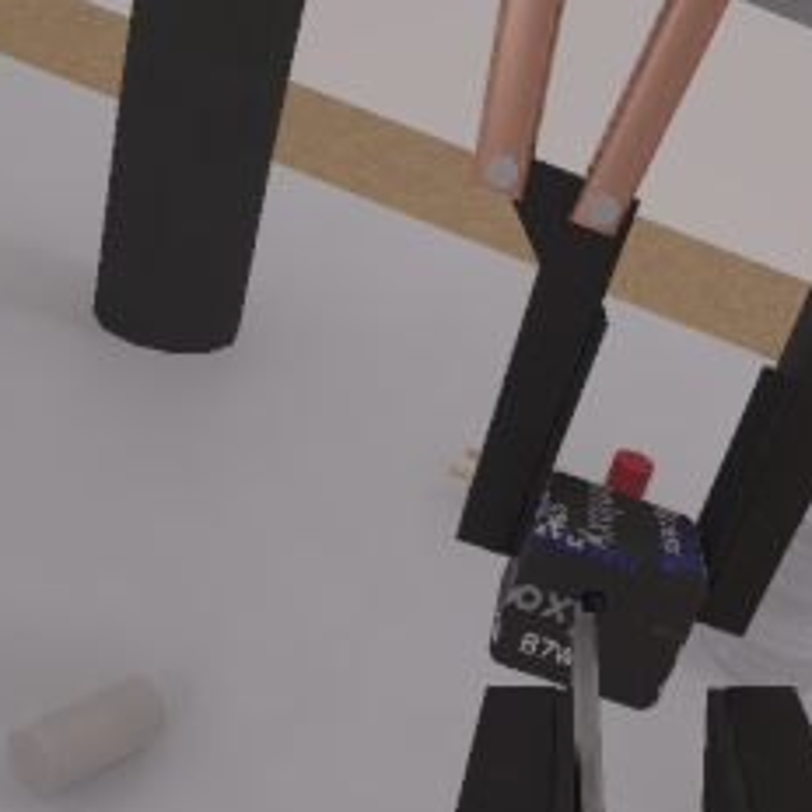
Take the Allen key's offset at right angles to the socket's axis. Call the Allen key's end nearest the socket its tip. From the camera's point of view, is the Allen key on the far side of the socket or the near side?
The near side
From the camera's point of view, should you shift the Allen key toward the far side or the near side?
The far side
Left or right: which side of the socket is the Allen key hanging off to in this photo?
left
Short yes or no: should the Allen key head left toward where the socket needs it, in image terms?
No
